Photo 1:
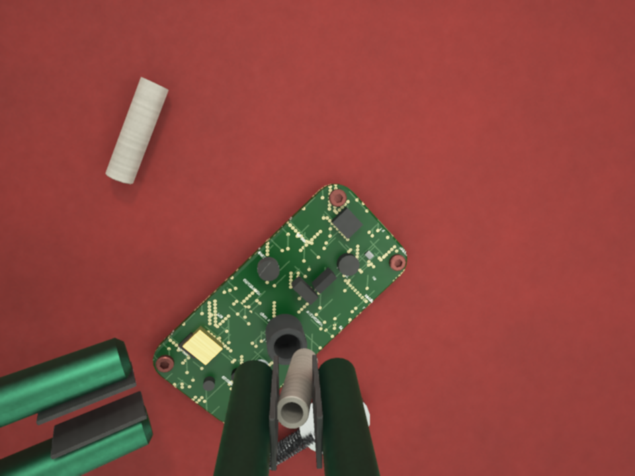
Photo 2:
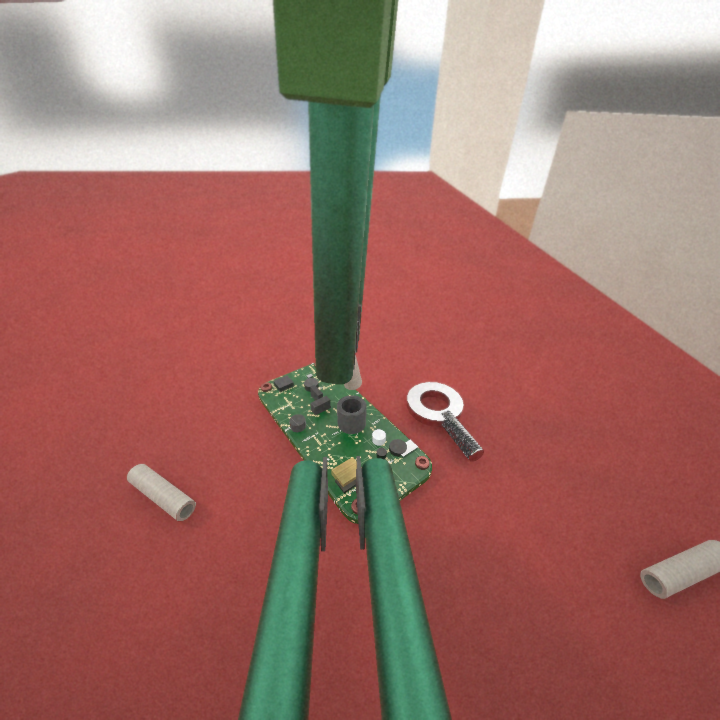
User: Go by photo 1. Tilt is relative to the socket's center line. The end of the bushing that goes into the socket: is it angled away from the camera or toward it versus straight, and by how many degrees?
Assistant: Away from the camera, 10°
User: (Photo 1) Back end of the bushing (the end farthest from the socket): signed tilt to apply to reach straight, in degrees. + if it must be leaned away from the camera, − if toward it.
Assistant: 10°
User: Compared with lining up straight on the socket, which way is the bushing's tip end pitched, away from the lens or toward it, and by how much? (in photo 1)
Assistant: Away from the lens, 10°
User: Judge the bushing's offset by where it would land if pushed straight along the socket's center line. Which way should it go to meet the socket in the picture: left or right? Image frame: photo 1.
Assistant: Left
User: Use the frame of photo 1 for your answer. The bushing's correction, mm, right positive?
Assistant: -4.4 mm
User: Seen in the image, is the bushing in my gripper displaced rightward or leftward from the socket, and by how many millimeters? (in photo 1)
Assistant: Rightward, 4.4 mm
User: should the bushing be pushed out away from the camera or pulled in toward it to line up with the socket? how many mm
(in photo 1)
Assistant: pulled in toward the camera, 0.9 mm
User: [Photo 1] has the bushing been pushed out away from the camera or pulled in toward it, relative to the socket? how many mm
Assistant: pushed out away from the camera, 0.9 mm
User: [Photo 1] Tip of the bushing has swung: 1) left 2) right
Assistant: 2
